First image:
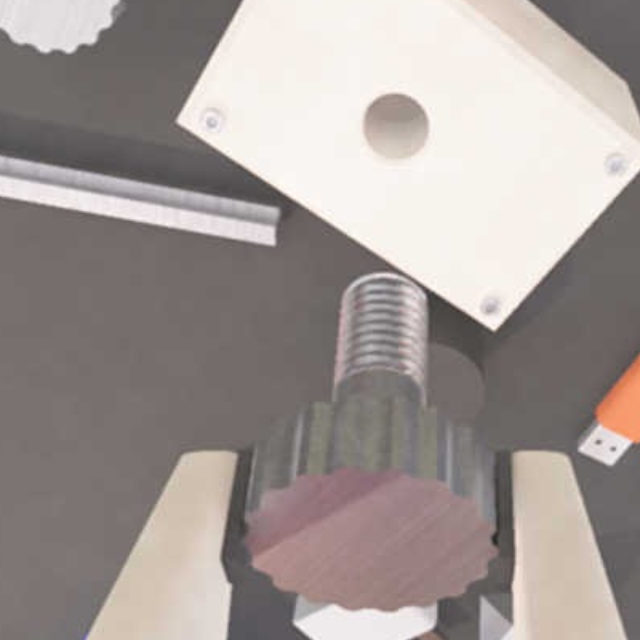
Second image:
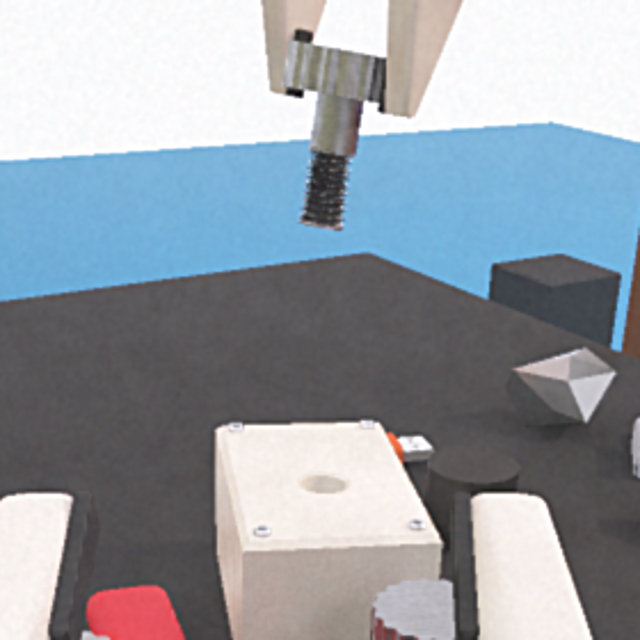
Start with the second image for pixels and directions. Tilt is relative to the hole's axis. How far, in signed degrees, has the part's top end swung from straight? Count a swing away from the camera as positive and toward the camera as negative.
+8°
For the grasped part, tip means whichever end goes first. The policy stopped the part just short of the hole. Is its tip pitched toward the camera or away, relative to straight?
Its tip is pitched toward the camera.
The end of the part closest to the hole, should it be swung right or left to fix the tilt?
It should be swung right.
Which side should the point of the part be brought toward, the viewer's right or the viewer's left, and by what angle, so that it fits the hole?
The viewer's right, 7°
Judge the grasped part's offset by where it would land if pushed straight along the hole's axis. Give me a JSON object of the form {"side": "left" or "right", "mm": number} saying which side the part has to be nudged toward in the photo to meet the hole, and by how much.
{"side": "right", "mm": 3.2}
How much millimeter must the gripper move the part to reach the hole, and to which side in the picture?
3.2 mm to the right
